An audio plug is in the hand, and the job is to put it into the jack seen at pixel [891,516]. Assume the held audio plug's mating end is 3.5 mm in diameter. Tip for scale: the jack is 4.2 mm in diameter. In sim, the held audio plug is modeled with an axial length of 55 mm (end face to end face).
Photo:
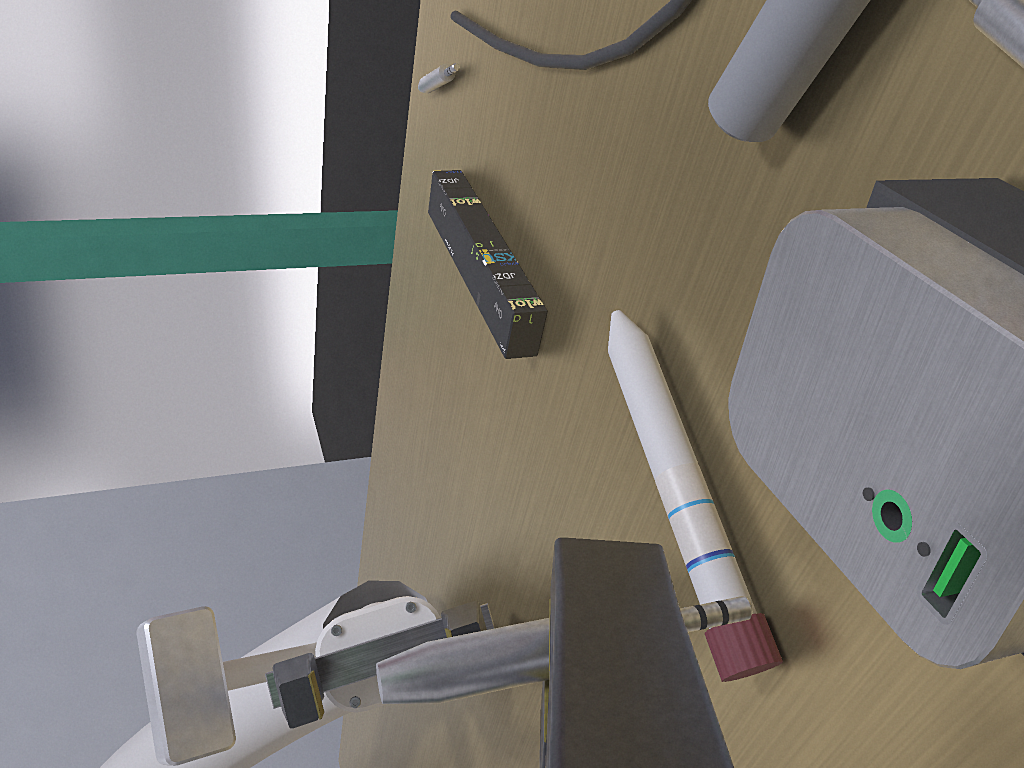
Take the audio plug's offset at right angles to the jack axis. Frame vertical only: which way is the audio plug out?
Toward the bottom
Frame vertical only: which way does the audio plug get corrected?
Toward the top
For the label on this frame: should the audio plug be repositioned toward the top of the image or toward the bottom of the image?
Top
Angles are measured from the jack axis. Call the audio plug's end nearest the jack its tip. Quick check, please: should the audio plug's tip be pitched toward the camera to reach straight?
No
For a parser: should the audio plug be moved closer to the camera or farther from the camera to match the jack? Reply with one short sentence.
It should be moved closer to the camera.
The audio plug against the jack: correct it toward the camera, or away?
toward the camera
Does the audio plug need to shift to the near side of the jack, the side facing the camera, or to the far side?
near
